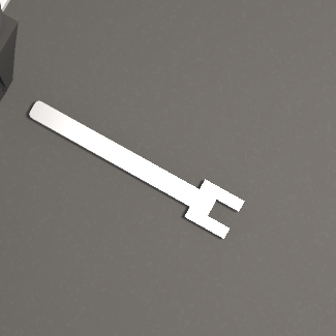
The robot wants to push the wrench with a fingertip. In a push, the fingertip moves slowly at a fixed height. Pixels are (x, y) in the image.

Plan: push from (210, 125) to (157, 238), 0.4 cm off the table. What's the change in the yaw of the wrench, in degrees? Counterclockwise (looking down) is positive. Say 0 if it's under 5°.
-33
